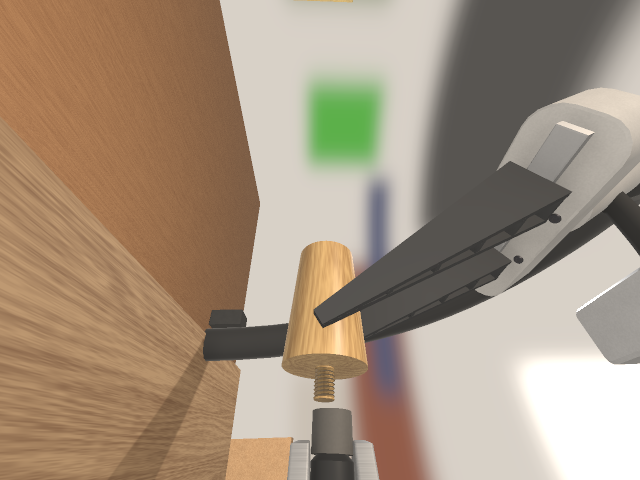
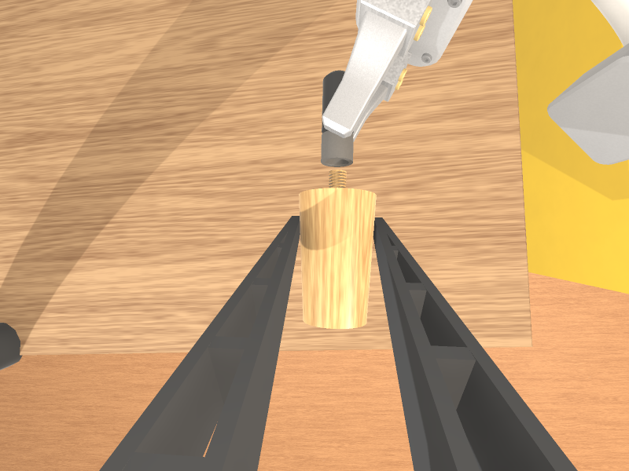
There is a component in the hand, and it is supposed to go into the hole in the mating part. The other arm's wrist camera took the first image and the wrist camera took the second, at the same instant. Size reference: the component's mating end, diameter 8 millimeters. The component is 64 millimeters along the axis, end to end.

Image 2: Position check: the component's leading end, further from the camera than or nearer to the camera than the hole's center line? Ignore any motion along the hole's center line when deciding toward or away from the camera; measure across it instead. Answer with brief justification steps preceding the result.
Image 2: tip at (337, 171), hole at (336, 162)
Image 1: tip at (324, 400), hole at (332, 411)
Let g be the gap along the axis, d the offset away from image 2's camera, and s the offset to the right in image 2
s ≈ 0.4 mm
In image 2 it looks 3.9 mm out along the axis: 0.96 g + 0.29 d = 3.9
In image 1 it looks -2.9 mm across the axis (right is positive): -1.0 d + 0.03 s = -2.9
Solving: g = 3.2 mm, d = 2.9 mm
Answer: further
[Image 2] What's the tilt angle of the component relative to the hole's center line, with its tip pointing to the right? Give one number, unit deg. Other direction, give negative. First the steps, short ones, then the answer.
Tip at (337, 171)
50 mm back along its center line: (335, 286)
If it were straight, that would be at (335, 286)
The difference has a component of 0.0 px to the right
At about 2.34 px/mm, that's 0.0 / 2.34 = 0.0 mm
Its tail end leans asin(0.0 / 50) = 0° that way
Answer: 0
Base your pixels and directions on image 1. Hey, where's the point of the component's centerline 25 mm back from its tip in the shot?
(325, 331)
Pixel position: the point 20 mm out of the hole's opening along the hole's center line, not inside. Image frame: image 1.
(331, 352)
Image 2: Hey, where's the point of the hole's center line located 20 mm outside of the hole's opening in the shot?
(335, 208)
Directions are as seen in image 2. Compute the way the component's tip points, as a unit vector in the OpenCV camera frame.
[0.03, -1.00, 0.05]
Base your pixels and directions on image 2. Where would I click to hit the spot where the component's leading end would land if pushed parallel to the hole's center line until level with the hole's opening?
(337, 164)
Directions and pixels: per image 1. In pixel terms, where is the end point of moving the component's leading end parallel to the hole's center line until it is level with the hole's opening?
(323, 411)
